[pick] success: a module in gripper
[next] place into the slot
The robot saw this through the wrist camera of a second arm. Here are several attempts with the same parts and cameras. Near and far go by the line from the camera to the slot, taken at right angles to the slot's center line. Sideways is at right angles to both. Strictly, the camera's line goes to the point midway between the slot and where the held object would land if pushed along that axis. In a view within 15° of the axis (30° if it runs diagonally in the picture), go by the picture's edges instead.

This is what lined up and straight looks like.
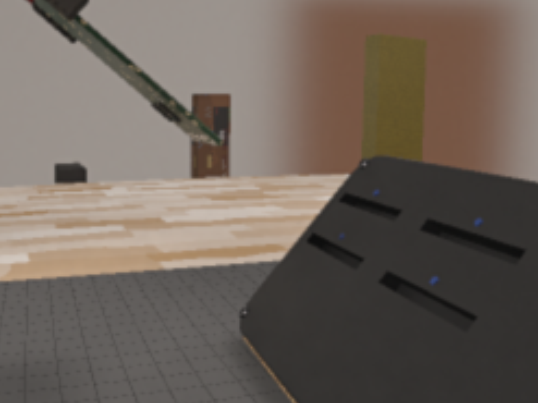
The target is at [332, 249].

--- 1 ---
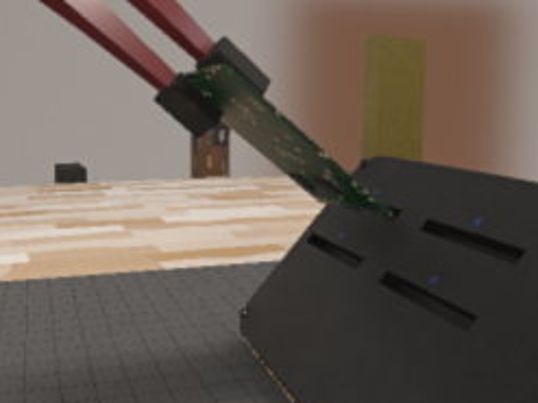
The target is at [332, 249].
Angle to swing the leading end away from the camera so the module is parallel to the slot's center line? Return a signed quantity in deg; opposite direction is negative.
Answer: -8.0
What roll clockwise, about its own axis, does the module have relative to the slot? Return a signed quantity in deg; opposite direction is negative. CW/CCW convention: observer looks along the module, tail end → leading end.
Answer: -7.2
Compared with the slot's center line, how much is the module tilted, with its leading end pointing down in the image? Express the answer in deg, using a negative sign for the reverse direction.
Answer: -1.7
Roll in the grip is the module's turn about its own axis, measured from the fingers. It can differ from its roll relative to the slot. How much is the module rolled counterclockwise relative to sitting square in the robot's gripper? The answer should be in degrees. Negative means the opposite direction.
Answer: -29.5
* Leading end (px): [353, 207]
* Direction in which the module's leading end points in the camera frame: [0.66, 0.53, 0.54]

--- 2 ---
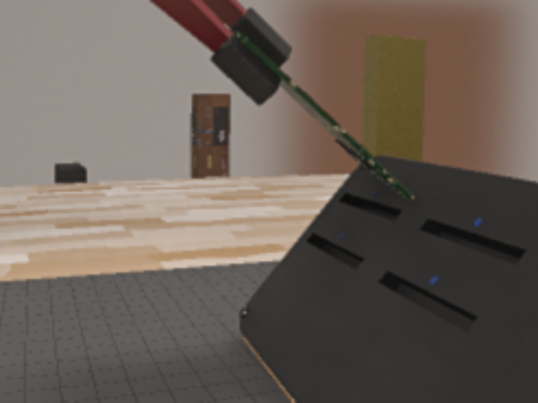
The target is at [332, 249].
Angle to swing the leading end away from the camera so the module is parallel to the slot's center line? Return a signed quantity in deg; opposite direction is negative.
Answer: 2.1
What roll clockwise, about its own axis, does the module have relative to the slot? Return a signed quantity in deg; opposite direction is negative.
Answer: 11.1
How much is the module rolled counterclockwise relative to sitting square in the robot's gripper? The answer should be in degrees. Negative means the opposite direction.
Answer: 25.1
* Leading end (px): [390, 183]
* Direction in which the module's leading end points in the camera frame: [0.70, 0.60, 0.38]

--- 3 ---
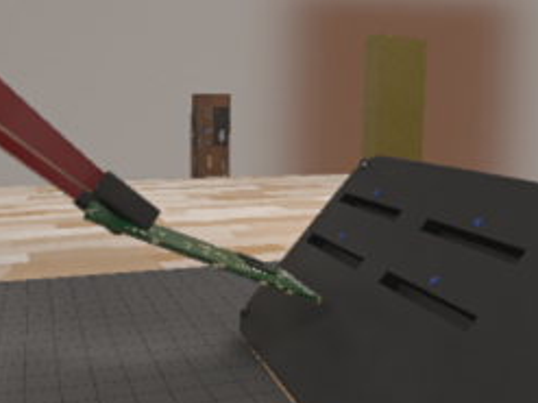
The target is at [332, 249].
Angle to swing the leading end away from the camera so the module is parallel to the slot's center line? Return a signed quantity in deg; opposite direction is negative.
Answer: 3.6
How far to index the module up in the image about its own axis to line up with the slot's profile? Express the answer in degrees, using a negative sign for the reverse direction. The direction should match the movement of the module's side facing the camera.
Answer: -0.6
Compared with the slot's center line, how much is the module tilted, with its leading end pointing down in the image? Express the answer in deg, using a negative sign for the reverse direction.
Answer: -18.4
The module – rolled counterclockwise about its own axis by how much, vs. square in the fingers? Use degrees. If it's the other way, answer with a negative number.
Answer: -13.1
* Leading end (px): [300, 285]
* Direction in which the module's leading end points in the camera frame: [0.87, 0.34, 0.36]
